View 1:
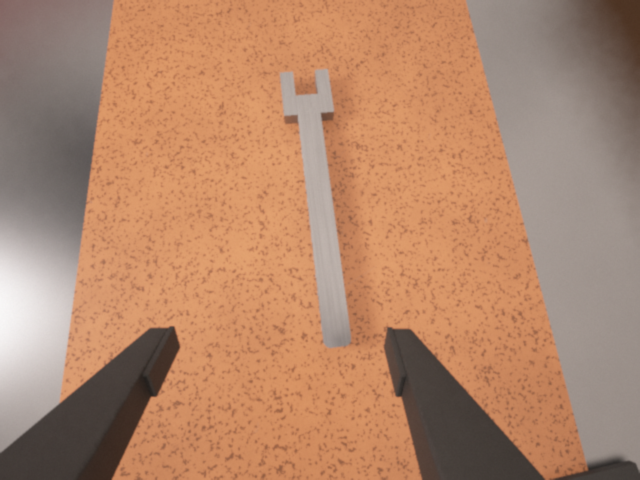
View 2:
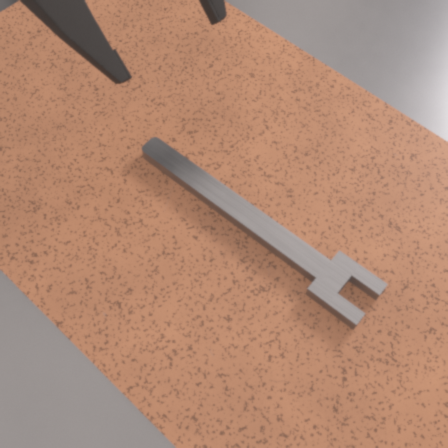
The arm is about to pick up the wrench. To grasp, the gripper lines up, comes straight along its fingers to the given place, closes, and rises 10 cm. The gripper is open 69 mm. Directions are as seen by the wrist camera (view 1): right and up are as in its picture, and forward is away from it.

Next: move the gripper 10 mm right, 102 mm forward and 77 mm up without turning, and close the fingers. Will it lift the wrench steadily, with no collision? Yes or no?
Yes

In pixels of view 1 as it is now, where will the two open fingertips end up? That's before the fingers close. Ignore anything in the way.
(264, 171) and (368, 173)

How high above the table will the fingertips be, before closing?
9 mm
